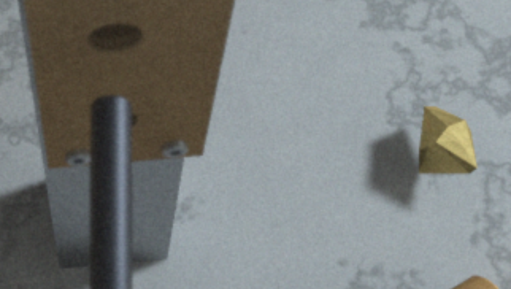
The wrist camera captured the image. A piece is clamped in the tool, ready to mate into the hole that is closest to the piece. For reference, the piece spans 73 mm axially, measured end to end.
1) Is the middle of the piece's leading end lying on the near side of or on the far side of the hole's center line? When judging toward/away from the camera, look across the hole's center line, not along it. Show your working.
Leading end at [111, 102], hole at [115, 38]
Gap along the axis ≈ 8.8 mm
Pushed straight in, it lands at [105, 45]
Its miss has a component of 6.7 px to the far side
Scale that way ≈ 3.56 px/mm
Offset = 6.7 / 3.56 = 1.9 mm
Answer: far side
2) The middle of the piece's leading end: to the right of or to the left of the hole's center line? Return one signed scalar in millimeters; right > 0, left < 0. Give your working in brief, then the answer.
Leading end at [111, 102], hole at [115, 38]
Gap along the axis ≈ 8.8 mm
Pushed straight in, it lands at [105, 45]
Its miss has a component of 10.6 px left
Scale that way ≈ 7.1 px/mm
Offset = 10.6 / 7.1 = 1.5 mm
Answer: -1.5
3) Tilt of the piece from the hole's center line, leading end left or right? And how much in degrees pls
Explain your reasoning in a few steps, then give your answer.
Leading end at [111, 102]
20 mm back along its center line: [111, 238]
If it were straight, that would be at [124, 237]
The difference has a component of 13.5 px left
At about 7.4 px/mm, that's 13.5 / 7.4 = 1.8 mm
Its tail end leans asin(1.8 / 20) = 5° that way, so its leading end points right
Answer: right, 5°
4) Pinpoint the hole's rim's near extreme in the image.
[113, 23]
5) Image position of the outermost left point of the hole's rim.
[87, 41]
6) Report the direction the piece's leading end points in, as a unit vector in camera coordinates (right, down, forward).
[0.00, -0.97, 0.25]
